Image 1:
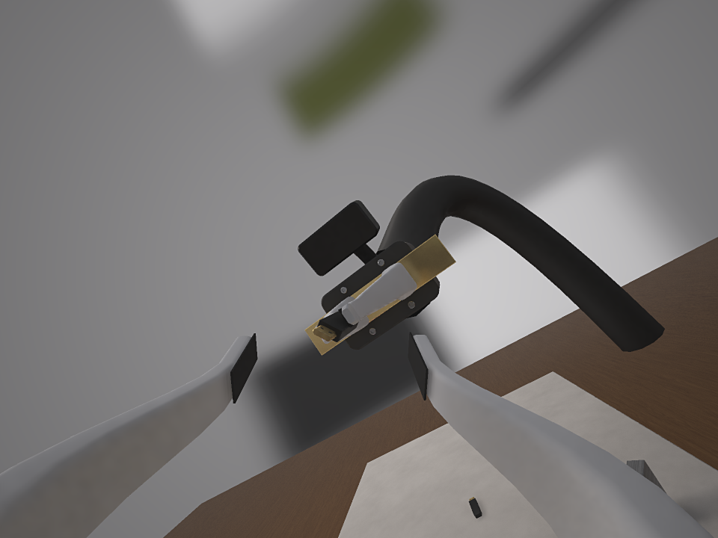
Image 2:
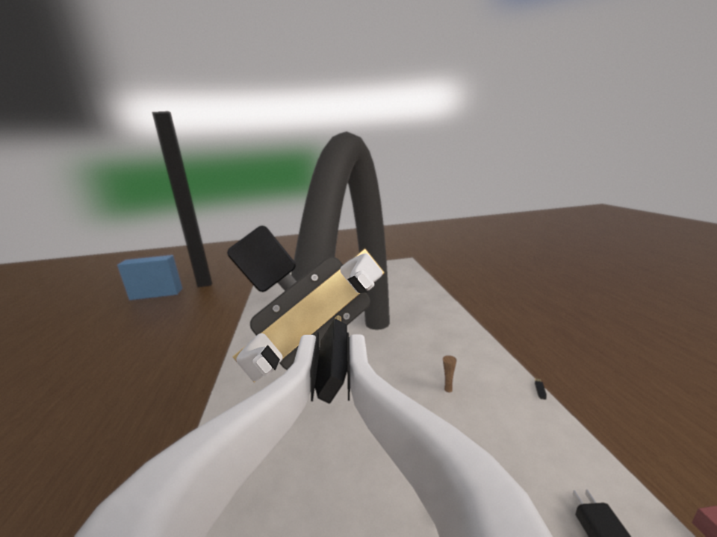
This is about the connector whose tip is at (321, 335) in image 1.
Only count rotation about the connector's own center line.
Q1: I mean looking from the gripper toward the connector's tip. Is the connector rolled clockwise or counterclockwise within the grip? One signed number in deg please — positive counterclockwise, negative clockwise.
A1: -30
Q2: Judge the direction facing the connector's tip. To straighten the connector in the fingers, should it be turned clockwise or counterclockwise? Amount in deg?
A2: clockwise, 30°
